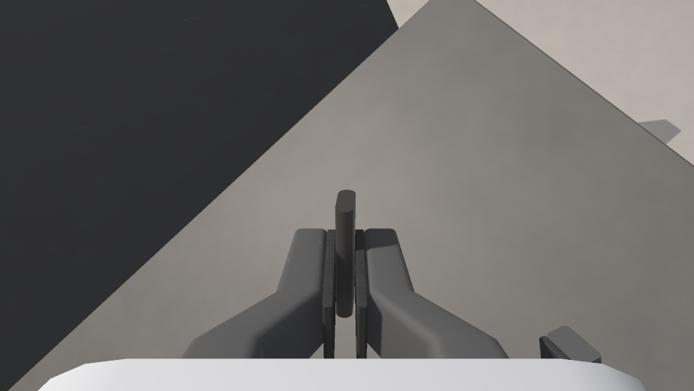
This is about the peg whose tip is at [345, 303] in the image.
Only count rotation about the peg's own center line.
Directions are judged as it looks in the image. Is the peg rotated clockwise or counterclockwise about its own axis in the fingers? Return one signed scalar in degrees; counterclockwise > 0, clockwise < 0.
-4
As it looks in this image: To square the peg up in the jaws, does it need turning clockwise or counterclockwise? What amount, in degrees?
counterclockwise, 4°
